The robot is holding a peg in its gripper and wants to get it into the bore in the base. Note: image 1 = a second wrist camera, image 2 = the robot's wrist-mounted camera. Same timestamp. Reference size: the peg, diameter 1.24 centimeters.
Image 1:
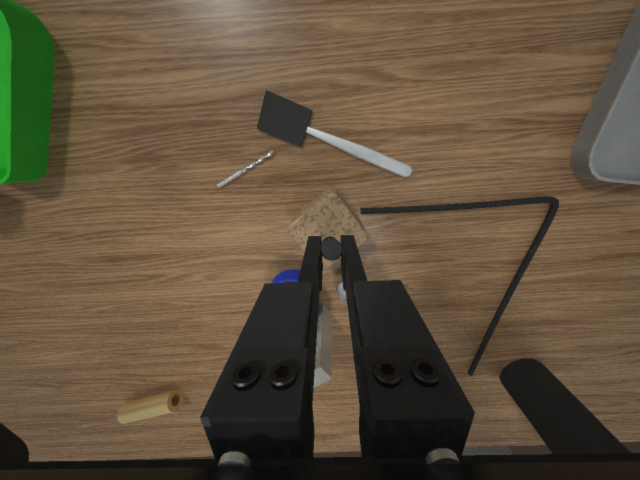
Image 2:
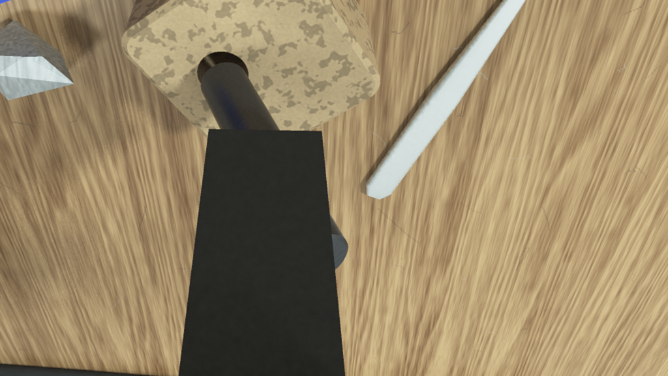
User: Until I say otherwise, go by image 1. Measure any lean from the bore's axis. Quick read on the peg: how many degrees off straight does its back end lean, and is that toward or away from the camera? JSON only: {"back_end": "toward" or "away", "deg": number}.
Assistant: {"back_end": "toward", "deg": 20}
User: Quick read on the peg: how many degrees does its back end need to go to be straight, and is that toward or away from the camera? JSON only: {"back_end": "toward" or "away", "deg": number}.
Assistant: {"back_end": "away", "deg": 20}
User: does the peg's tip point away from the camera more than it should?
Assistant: yes
